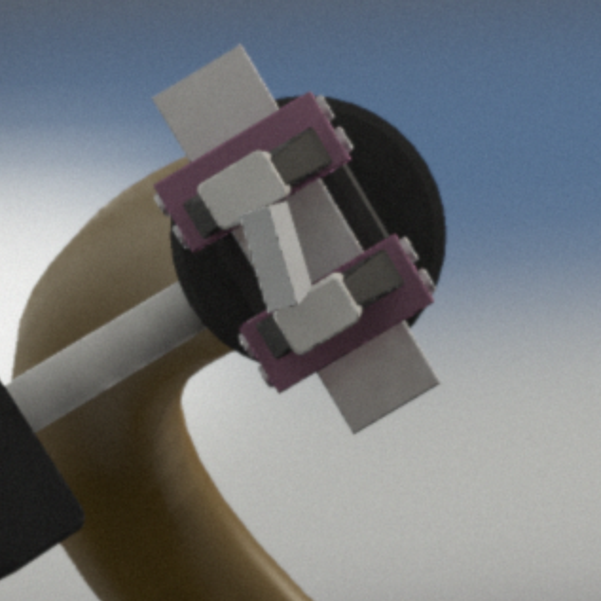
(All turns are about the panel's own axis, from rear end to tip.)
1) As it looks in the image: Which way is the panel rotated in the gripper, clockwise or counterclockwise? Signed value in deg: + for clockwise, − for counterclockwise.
+15

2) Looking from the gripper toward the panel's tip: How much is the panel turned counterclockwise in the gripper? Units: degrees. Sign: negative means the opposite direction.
+15

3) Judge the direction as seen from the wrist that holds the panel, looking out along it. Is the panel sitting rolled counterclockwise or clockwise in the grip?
counterclockwise

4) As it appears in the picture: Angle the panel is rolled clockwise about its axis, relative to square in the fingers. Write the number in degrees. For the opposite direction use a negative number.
+15
